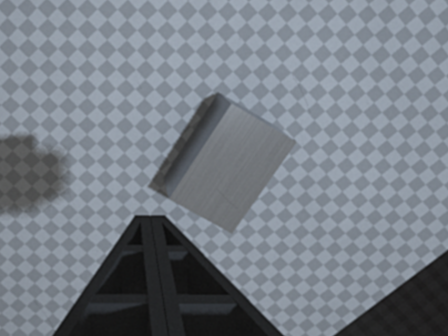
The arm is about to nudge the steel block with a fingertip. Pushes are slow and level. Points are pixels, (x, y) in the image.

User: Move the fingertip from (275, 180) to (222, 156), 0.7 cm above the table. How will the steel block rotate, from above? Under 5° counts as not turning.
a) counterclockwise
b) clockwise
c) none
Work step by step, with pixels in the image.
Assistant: In the image, it goes mostly left.
The center of mass is at (225, 161). Projected to the push's height, it's at (221, 155).
The push's line passes through the center of mass.
Pushing left, through the center of mass, slides it with almost no turn.
Answer: c
